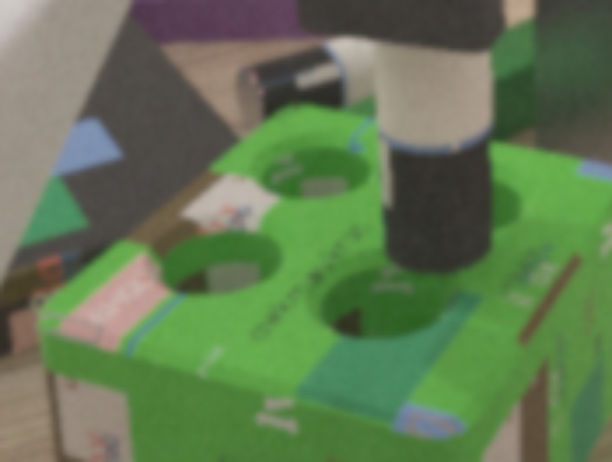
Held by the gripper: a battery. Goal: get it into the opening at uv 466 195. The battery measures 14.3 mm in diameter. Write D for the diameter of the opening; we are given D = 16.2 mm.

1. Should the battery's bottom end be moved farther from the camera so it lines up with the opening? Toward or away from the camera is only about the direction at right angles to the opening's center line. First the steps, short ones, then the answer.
Leading end at (438, 245), opening at (466, 195)
Gap along the axis ≈ 2.7 mm
Pushed straight in, it lands at (439, 263)
Its miss has a component of 66.4 px closer to the camera
Scale that way ≈ 4.08 px/mm
Offset = 66.4 / 4.08 = 16.3 mm
So: Yes

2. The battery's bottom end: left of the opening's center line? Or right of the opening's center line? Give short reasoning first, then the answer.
Leading end at (438, 245), opening at (466, 195)
Gap along the axis ≈ 2.7 mm
Pushed straight in, it lands at (439, 263)
Its miss has a component of 28.5 px left
Scale that way ≈ 7.41 px/mm
Offset = 28.5 / 7.41 = 3.8 mm
So: Left
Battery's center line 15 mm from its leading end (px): (435, 140)
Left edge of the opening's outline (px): (408, 198)
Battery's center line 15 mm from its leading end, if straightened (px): (435, 140)
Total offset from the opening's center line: 16.7 mm
